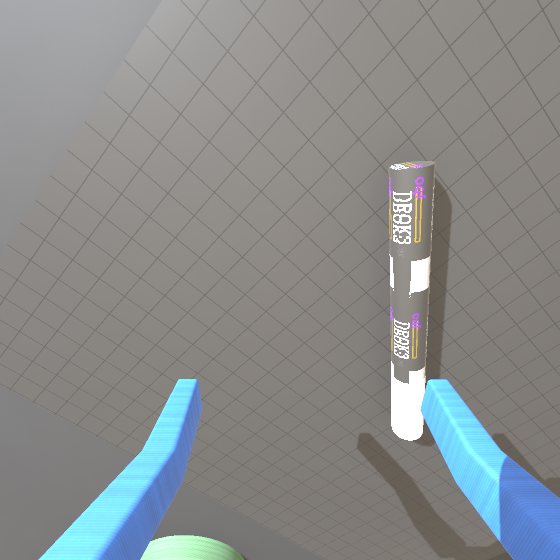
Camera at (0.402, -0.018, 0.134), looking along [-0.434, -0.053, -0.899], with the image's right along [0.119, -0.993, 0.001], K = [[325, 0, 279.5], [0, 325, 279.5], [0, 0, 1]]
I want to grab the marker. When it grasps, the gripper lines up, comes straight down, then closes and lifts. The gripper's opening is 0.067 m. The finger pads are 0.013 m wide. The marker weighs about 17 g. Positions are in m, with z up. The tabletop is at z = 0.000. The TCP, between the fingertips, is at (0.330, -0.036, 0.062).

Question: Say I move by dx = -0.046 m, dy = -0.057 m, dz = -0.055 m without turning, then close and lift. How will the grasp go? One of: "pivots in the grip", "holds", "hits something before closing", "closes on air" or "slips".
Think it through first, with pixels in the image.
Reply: Open fingertips: (333, 390) and (461, 390)
Their height above the table: 0.007 m
Way in: clear.
The fingers overlap it by 0.009 m from their tips.
Width at the pads: 0.017 m
Once gripped, the pads press on it head-on.
Weight: about 17 g
Center of mass: (408, 323), 0.043 m horizontally from the middle of where it's gripped
The pads can hold that.
Answer: holds
